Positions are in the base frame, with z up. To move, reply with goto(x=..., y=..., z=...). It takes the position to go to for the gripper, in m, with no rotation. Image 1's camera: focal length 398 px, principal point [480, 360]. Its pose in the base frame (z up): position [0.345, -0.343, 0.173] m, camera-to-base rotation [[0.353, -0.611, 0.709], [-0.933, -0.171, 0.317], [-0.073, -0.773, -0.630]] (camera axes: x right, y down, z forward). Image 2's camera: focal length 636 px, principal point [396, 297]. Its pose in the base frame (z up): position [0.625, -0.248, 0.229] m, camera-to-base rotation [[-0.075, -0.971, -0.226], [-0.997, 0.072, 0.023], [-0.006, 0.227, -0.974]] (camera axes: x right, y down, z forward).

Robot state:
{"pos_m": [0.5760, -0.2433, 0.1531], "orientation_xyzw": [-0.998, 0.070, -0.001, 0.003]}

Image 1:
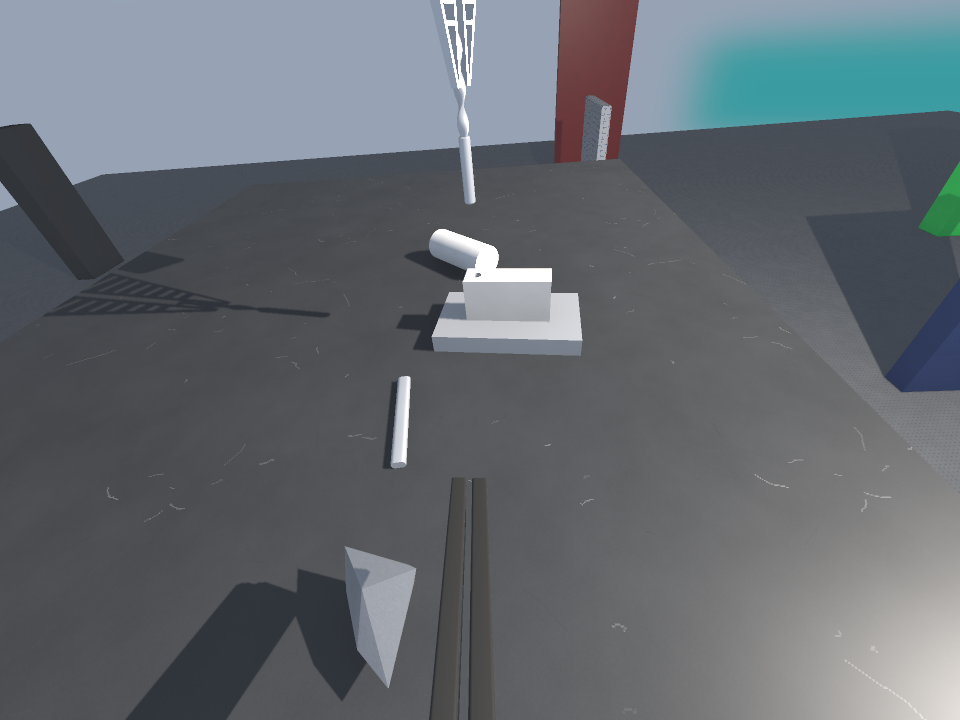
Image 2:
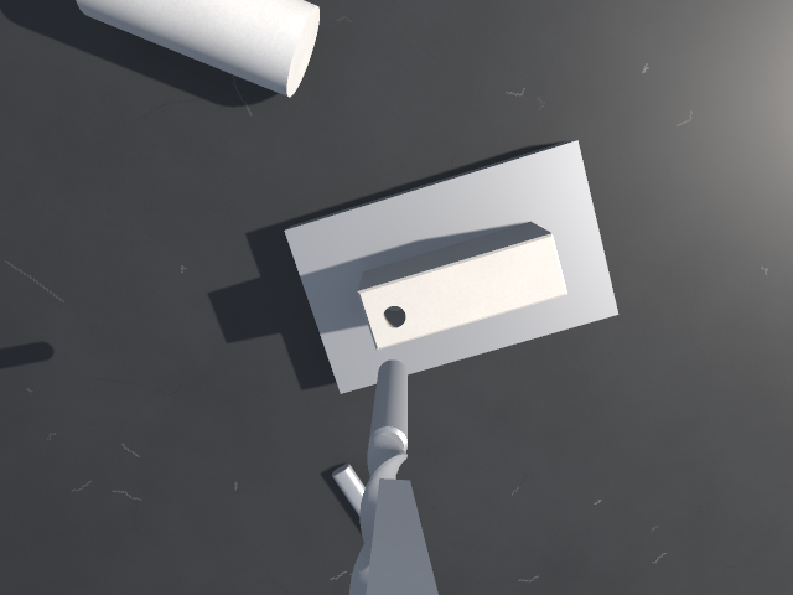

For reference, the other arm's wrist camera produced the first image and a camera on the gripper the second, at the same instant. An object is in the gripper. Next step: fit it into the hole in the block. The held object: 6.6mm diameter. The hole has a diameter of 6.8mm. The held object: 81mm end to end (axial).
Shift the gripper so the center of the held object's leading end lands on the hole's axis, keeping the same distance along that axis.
goto(x=0.5760, y=-0.2432, z=0.1531)

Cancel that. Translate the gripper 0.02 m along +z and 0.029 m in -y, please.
goto(x=0.5760, y=-0.2723, z=0.1731)
